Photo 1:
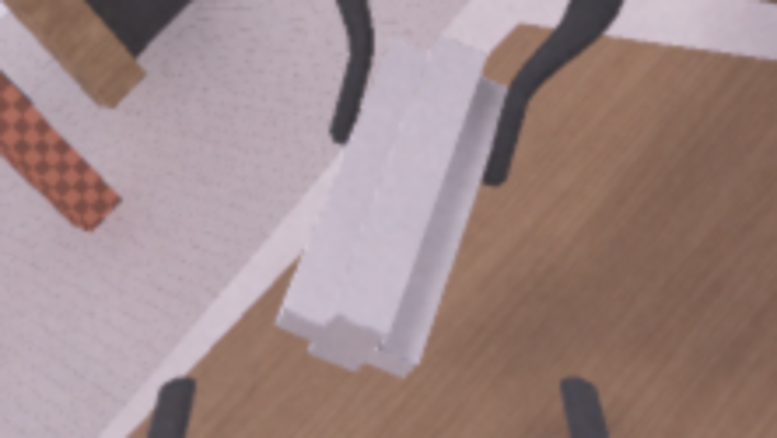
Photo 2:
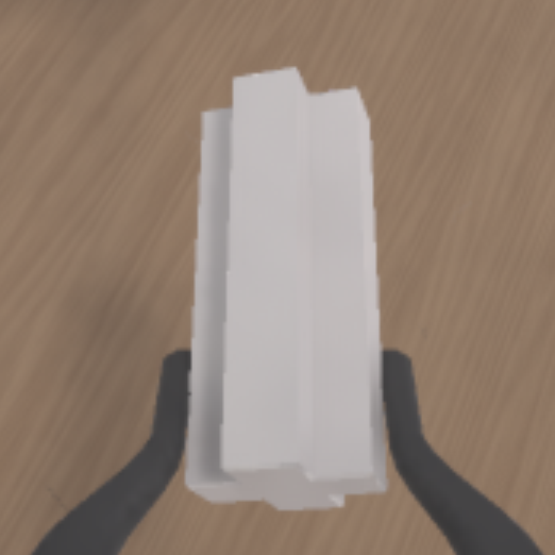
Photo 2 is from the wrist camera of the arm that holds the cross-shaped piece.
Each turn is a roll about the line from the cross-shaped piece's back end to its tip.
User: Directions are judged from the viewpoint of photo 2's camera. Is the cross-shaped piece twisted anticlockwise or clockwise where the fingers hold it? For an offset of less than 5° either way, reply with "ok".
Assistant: anticlockwise
